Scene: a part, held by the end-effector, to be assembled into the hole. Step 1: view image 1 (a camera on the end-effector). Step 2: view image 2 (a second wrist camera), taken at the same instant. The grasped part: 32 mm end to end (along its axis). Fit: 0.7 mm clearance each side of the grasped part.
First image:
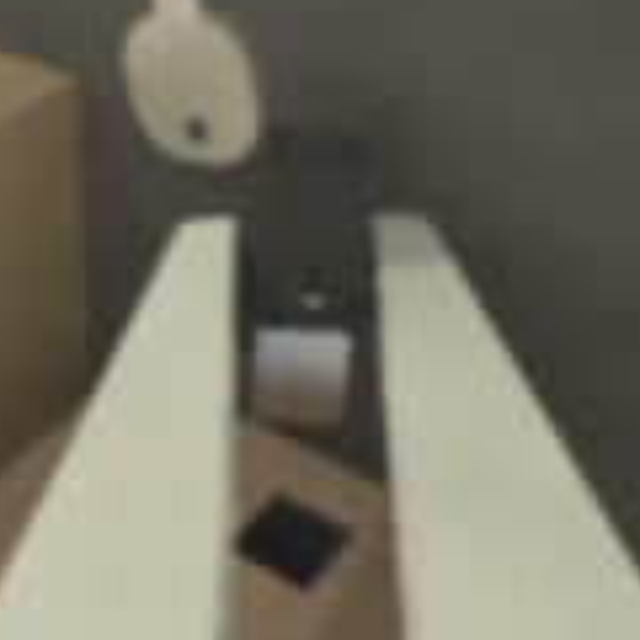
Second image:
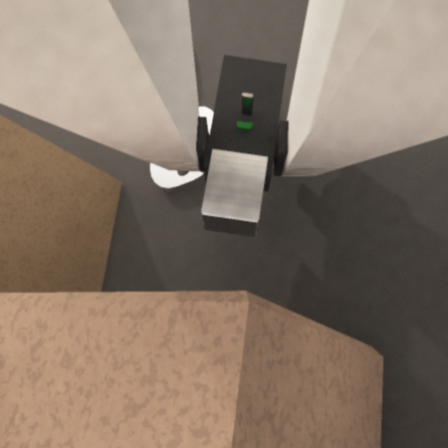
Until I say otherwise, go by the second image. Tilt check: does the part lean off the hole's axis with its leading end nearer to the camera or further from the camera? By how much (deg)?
Further, 0.9 degrees
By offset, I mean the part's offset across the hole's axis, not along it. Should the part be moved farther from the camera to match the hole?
No
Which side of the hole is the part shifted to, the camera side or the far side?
The far side, 3 mm.
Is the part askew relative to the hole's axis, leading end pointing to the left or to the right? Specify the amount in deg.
Left, 1.2 degrees
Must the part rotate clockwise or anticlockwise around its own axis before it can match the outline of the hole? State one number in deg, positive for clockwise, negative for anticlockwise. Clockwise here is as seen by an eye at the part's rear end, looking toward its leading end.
33.0
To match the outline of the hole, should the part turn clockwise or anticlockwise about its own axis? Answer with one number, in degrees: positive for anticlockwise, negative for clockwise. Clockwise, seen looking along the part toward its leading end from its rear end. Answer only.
-33.0
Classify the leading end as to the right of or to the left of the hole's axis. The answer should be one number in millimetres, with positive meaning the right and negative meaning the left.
0
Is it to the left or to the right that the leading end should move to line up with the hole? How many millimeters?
0 mm
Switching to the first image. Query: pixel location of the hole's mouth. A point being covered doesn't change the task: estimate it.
[291, 540]
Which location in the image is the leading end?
[295, 394]
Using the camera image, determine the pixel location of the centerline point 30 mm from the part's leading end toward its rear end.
[316, 161]
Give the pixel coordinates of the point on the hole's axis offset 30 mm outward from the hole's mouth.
[305, 317]
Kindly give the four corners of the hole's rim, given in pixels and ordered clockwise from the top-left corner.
[276, 491], [357, 533], [307, 593], [224, 547]
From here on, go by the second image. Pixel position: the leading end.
[229, 226]
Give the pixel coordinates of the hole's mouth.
[217, 328]
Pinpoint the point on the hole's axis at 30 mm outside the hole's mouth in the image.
[240, 157]
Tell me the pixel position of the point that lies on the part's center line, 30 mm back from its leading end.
[253, 78]
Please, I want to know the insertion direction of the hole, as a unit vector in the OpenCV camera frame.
[-0.11, 0.92, -0.37]
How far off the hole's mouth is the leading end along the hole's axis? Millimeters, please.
18 mm
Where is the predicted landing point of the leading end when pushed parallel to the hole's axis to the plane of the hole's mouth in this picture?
[215, 330]
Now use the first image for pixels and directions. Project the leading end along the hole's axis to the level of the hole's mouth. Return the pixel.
[287, 522]
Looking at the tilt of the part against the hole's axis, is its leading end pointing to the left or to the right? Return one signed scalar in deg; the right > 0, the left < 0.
-1.3
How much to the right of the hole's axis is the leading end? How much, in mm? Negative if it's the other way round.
-1
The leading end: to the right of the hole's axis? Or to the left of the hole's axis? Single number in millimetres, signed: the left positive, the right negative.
1
